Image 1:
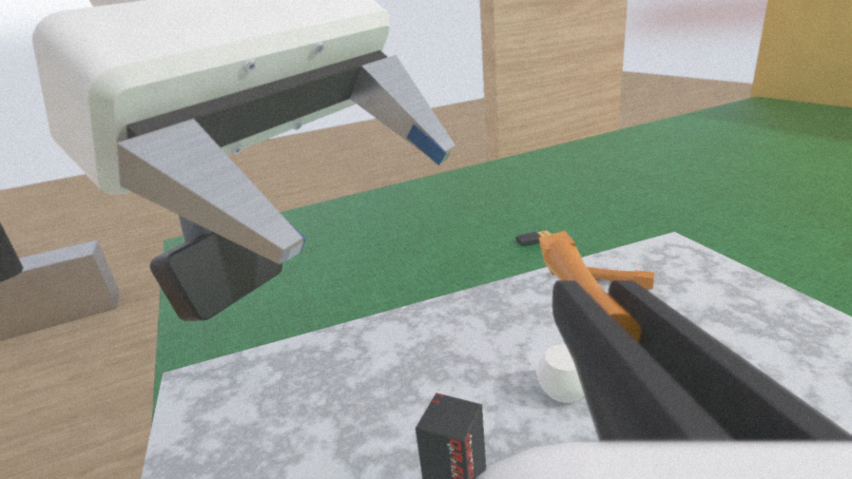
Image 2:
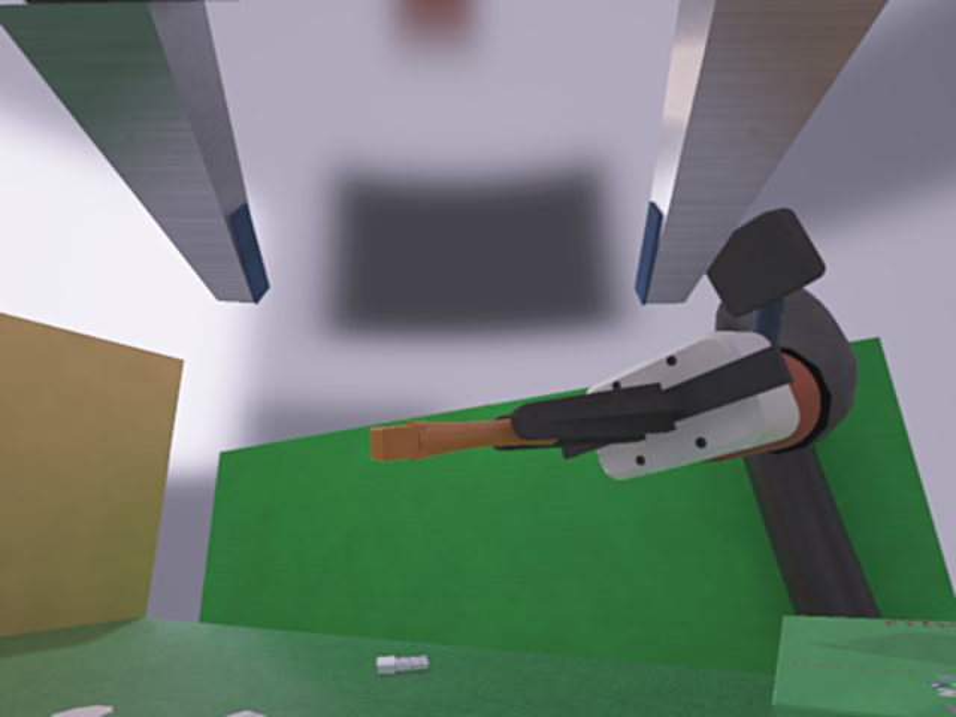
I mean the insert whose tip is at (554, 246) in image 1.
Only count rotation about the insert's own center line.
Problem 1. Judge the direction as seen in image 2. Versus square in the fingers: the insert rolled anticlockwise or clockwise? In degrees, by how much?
16 degrees clockwise
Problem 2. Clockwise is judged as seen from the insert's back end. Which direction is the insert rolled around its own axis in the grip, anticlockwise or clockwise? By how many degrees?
16 degrees anticlockwise
